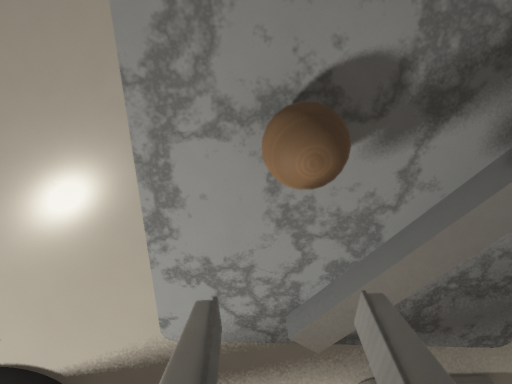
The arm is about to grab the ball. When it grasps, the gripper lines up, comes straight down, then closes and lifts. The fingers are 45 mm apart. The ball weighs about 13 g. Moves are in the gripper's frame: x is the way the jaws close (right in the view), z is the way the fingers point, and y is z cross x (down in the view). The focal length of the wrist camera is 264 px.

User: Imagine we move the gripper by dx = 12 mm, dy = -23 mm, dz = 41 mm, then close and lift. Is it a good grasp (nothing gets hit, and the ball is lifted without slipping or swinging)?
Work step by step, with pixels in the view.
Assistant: Open fingertips: (252, 189) and (358, 185)
Their height above the table: 21 mm
Way in: clear.
The fingers overlap it by 11 mm from their tips.
They meet a corner or a slope.
That's too steep for friction to hold.
Answer: No
